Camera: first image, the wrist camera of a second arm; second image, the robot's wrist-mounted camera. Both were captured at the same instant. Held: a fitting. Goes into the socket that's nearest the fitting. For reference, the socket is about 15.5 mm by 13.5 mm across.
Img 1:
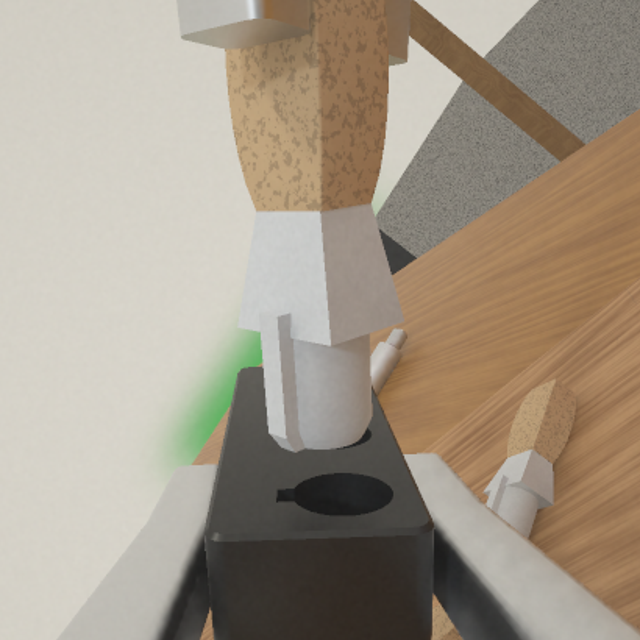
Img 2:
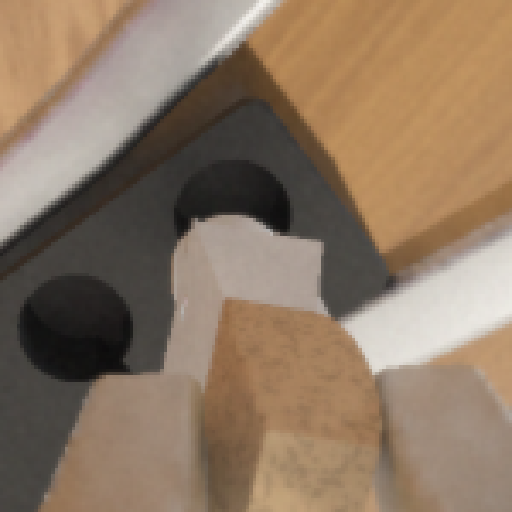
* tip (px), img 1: (324, 434)
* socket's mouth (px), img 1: (342, 493)
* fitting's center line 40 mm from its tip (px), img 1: (307, 114)
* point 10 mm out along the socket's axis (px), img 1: (340, 422)
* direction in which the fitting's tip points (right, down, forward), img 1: [0.09, 0.94, 0.34]
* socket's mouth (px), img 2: (232, 216)
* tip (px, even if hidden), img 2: (226, 264)
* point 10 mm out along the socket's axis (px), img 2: (238, 242)
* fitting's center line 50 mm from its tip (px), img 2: (289, 456)
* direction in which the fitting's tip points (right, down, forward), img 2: [-0.07, -0.29, 0.96]
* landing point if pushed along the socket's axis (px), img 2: (222, 244)
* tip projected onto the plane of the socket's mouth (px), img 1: (326, 484)
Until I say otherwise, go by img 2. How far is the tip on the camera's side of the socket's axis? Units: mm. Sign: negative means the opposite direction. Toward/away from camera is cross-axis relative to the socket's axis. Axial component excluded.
-3.0
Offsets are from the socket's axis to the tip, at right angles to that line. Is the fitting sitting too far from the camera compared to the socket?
Yes
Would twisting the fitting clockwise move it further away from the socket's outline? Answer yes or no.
No
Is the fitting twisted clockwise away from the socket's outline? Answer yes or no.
No
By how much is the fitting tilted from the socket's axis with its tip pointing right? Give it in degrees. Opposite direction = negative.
-3
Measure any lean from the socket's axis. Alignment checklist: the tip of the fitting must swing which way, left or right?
right
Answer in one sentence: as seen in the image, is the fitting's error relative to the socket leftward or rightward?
Its error is leftward.
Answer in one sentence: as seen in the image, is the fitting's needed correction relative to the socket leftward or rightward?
Its needed correction is rightward.
